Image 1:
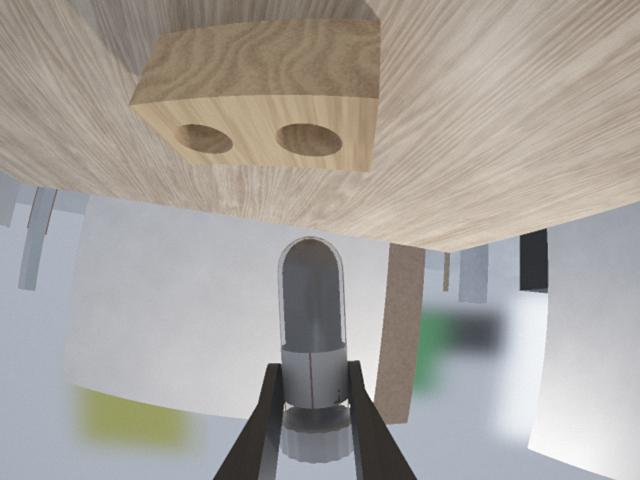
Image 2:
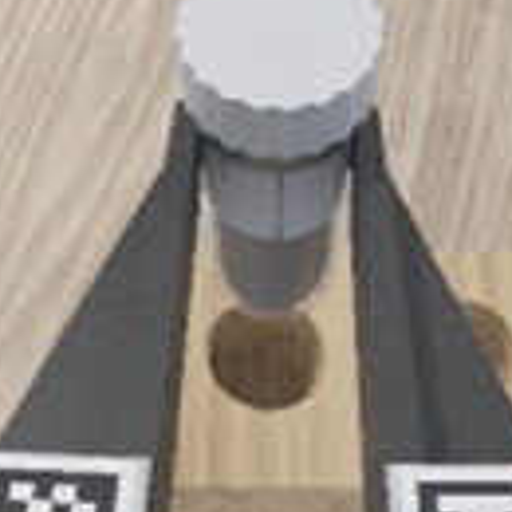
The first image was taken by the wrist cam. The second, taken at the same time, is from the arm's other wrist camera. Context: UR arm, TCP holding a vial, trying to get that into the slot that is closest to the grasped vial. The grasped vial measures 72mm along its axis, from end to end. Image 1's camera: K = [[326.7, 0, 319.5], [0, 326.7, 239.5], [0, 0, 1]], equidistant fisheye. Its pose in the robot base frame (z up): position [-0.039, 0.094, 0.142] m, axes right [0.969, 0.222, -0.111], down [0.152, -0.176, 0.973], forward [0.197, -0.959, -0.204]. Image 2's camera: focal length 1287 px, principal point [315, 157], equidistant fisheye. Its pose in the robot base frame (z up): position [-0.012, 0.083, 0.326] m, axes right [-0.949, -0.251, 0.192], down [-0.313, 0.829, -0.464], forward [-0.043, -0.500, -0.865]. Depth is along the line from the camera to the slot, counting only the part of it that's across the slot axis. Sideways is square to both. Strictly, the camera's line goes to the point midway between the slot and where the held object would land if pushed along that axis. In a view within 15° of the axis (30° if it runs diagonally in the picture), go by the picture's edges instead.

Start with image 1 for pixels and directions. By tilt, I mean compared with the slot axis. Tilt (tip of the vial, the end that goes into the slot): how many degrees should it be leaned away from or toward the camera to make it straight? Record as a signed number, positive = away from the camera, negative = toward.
4°
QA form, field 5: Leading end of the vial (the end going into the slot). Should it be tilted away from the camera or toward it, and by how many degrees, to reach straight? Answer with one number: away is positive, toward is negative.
4°
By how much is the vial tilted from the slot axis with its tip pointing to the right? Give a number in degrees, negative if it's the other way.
-9
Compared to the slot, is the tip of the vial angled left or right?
Left.
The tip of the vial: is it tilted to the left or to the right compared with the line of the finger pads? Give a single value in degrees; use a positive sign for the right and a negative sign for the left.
0
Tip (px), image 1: [309, 236]
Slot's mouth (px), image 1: [308, 141]
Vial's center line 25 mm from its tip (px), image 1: [312, 314]
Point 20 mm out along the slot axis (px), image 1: [301, 193]
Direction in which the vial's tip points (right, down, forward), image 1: [-0.04, -0.99, 0.12]
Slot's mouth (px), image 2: [266, 353]
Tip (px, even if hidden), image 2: [272, 285]
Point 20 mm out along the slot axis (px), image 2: [283, 318]
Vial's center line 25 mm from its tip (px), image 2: [274, 212]
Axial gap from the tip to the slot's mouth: 34.7 mm
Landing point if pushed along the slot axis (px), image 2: [244, 350]
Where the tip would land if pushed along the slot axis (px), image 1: [320, 142]
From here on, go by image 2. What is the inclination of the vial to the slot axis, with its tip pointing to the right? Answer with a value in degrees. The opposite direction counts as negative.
+10
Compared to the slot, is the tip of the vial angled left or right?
Right.
